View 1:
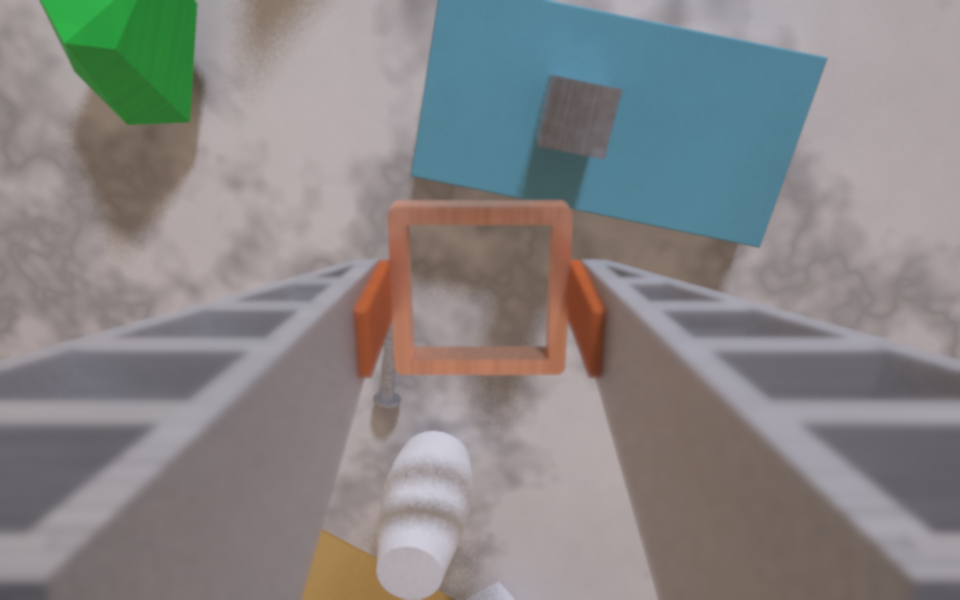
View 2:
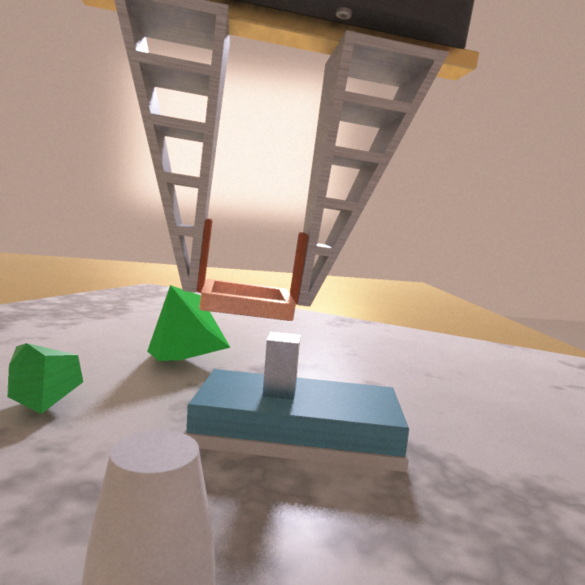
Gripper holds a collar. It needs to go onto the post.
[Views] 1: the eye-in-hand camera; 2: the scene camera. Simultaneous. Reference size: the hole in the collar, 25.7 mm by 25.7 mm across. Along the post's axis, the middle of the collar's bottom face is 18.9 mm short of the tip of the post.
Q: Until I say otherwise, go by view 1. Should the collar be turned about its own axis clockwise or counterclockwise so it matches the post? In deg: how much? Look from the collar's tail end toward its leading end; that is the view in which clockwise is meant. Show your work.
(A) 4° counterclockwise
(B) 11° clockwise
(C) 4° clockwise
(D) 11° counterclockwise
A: Across its leading end, its midline runs from [395, 284] to [564, 284]
Matched to the post, that would run from [396, 268] to [562, 299]
So it's rolled about 11° counterclockwise
Final answer: B

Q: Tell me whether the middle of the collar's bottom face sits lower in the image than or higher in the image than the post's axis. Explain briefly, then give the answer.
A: Leading end at [480, 284], post at [579, 118]
Gap along the axis ≈ 18.9 mm
Pushed straight on, it lands at [485, 257]
Its miss has a component of 139.8 px down in the image
Scale that way ≈ 4.8 px/mm
Offset = 139.8 / 4.8 = 29.1 mm
Final answer: lower

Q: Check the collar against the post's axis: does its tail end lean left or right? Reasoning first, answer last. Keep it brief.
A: Leading end at [480, 284]
10 mm back along its center line: [480, 302]
If it were straight, that would be at [476, 302]
The difference has a component of 3.9 px right
At about 5.72 px/mm, that's 3.9 / 5.72 = 0.7 mm
Its tail end leans asin(0.7 / 10) = 4° that way, so its leading end points left
Final answer: right
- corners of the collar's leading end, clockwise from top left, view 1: [391, 200], [568, 200], [561, 361], [398, 361]
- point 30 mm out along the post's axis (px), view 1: [594, 131]
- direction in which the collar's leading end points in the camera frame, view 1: [0.00, -0.34, 0.94]
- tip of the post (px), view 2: [284, 337]
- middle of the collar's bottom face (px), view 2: [246, 306]
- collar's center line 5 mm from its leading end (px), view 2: [247, 293]
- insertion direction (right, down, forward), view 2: [-0.08, 0.98, 0.17]
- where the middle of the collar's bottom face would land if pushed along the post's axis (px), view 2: [242, 355]
